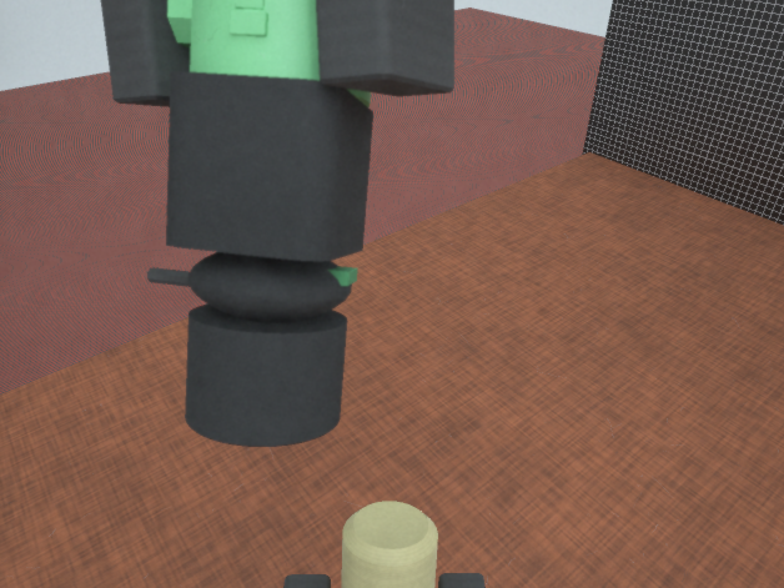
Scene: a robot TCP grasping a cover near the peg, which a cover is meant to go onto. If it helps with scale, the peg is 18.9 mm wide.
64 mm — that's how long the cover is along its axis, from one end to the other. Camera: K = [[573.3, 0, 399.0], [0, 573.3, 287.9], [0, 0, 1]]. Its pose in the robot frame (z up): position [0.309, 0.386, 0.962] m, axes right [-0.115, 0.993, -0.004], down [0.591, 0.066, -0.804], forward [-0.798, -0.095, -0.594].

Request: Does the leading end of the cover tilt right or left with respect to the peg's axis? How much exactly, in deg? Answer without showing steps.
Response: left, 3.1°

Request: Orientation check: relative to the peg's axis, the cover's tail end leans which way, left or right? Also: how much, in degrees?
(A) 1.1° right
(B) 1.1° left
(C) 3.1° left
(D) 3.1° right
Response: D

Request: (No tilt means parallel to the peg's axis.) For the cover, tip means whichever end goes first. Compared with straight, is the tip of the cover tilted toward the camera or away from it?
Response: The tip is tilted 4.7° toward the camera.
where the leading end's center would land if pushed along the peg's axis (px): (267, 587)
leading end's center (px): (264, 415)
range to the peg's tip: 12.2 cm

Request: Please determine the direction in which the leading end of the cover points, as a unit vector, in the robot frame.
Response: [0.47, -0.04, -0.88]

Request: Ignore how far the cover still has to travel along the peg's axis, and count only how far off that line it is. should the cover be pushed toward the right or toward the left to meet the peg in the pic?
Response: toward the right

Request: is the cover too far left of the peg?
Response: yes

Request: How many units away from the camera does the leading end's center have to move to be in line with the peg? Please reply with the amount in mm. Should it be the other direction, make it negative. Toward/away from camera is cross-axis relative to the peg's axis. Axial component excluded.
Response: +15.8

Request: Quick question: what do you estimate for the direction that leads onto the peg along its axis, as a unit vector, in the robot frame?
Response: [0.39, 0.00, -0.92]
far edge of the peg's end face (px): (387, 501)
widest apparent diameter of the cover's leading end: 154 px
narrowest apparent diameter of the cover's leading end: 57 px
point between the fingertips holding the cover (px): (279, 97)
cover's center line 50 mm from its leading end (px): (283, 76)
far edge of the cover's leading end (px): (273, 390)
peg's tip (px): (390, 523)
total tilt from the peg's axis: 5.7°
